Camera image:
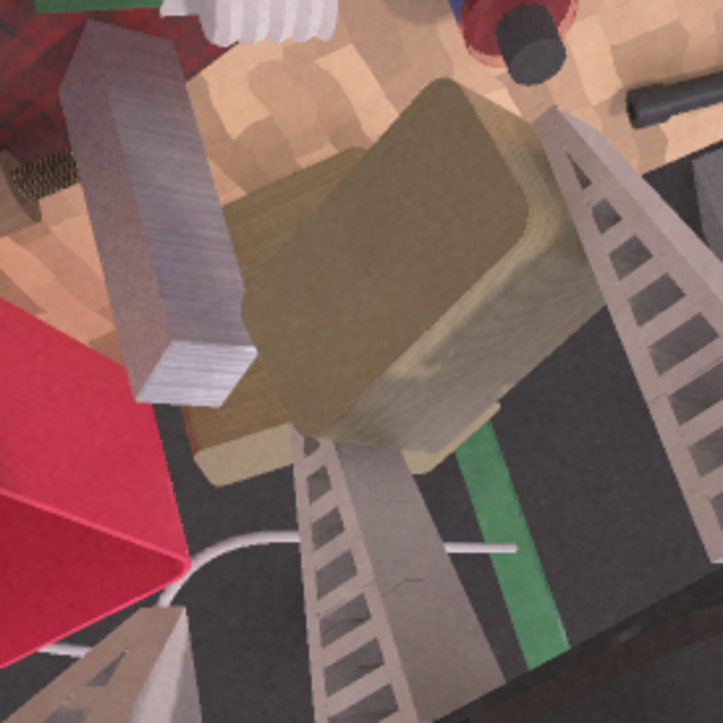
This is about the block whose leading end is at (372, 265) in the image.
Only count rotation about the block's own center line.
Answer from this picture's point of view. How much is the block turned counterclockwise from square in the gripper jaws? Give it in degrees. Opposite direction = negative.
7

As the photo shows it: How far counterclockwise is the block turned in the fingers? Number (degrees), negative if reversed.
7

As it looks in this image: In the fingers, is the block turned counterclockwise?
yes

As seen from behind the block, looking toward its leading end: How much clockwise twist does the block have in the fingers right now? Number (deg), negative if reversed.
7
